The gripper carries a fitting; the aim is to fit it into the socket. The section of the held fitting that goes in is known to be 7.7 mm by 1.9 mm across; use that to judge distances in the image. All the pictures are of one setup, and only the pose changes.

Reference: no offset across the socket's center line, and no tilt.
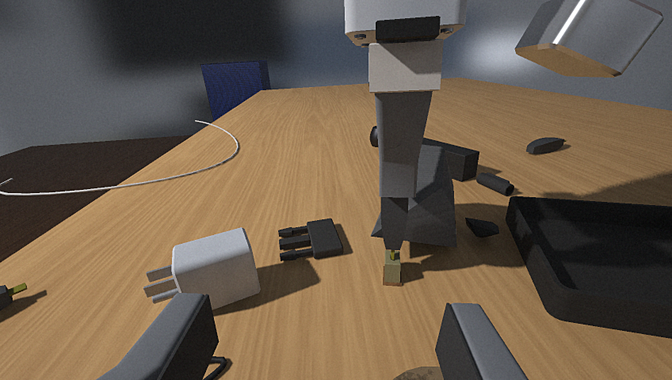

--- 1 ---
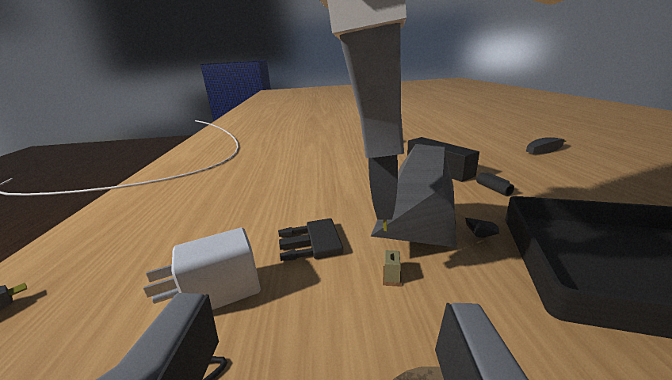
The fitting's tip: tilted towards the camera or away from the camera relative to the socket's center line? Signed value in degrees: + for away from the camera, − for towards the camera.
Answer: -4

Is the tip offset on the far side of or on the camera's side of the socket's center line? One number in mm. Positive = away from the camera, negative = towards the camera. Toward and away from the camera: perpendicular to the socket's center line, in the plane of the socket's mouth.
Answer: -5.6

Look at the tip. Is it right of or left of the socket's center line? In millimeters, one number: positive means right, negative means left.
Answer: -4.6

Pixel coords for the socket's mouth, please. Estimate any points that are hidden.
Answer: [392, 256]

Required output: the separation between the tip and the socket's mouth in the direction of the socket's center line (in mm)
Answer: 22.3 mm

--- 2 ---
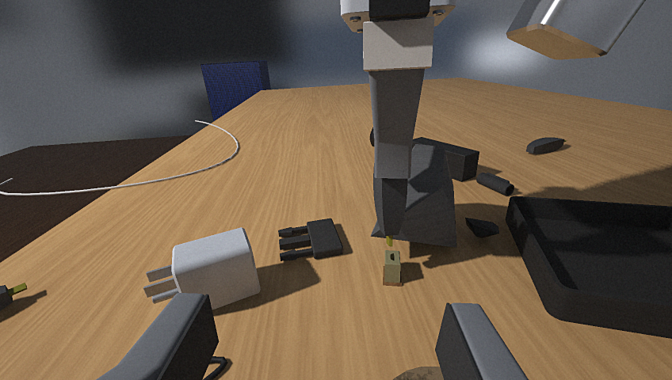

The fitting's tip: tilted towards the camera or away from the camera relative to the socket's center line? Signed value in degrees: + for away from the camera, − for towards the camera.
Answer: -8

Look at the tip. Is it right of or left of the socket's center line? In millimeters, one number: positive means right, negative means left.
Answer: -2.2

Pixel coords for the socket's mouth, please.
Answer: [392, 256]

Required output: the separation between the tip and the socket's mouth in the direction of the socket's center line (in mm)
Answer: 8.6 mm

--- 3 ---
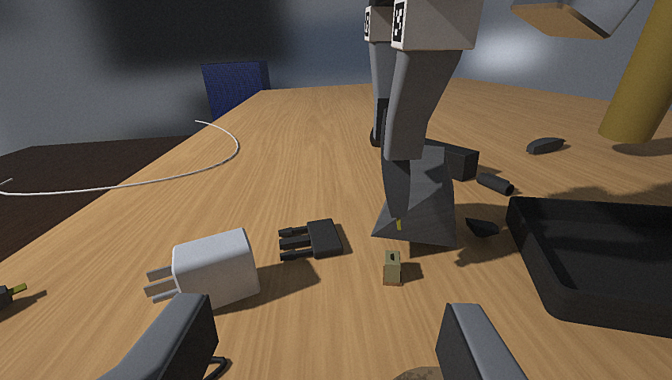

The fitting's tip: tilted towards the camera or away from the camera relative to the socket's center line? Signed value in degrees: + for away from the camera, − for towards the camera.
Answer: -12

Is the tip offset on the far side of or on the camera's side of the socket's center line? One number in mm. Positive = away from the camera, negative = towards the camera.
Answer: -3.5

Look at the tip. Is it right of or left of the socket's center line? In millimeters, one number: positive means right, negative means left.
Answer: 3.3

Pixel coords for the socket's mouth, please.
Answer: [392, 256]

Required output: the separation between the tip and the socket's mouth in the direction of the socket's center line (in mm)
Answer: 21.8 mm

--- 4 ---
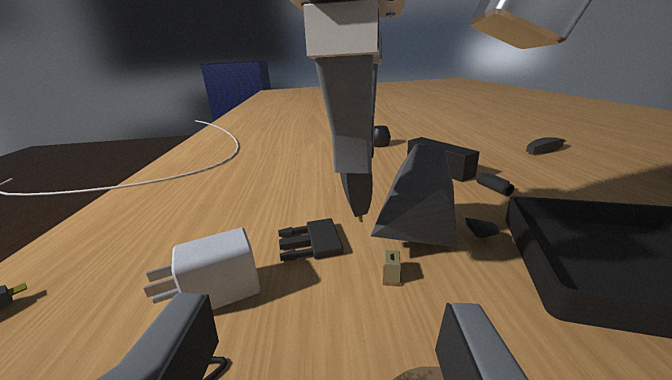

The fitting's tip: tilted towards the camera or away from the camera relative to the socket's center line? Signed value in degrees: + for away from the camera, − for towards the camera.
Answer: 20

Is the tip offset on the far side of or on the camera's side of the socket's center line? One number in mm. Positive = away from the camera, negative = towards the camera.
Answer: 18.3

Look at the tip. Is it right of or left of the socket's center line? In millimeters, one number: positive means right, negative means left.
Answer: -20.9

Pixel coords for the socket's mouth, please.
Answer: [392, 256]

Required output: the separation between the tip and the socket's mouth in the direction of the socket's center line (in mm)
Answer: 16.5 mm

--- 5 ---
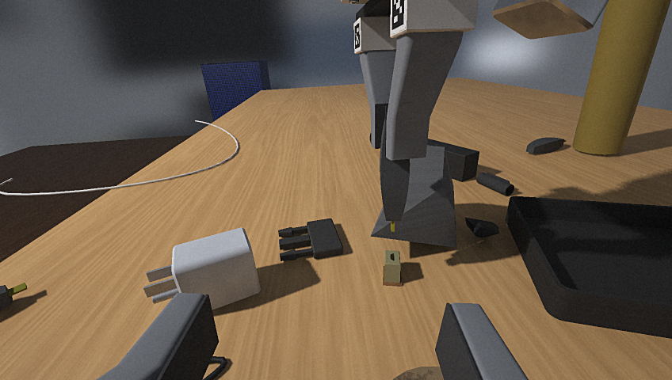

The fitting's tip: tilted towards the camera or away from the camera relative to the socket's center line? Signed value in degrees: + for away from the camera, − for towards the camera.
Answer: -2

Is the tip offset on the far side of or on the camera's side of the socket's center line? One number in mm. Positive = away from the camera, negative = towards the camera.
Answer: -1.8

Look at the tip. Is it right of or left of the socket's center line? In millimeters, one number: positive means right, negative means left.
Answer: -0.4

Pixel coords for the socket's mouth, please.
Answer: [392, 256]

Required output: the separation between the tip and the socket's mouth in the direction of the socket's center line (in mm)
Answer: 20.0 mm

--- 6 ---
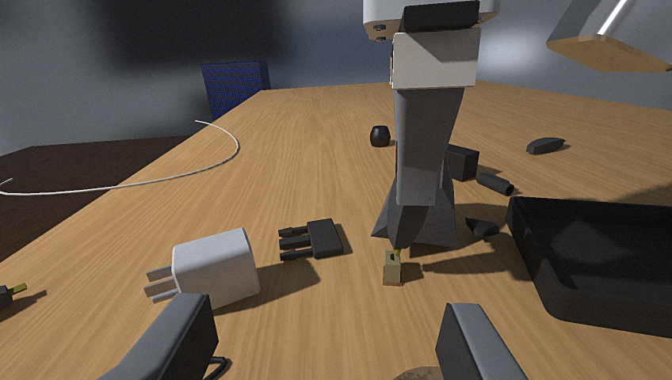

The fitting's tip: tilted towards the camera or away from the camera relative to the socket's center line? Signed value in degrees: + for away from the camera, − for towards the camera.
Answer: 13

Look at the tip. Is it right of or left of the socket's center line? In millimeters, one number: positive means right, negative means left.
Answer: 1.7

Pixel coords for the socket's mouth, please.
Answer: [392, 256]

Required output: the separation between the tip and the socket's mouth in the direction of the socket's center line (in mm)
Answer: 3.2 mm

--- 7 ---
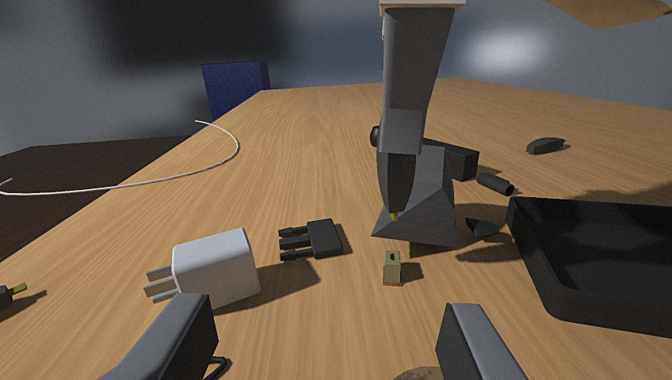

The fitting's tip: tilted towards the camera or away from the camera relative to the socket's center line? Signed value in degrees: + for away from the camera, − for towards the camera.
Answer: 11

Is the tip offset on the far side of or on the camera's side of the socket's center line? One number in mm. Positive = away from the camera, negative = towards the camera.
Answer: 0.0

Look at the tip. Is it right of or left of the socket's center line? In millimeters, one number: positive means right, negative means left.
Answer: -0.1

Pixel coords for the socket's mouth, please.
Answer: [392, 256]

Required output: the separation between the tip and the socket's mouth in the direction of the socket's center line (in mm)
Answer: 26.3 mm
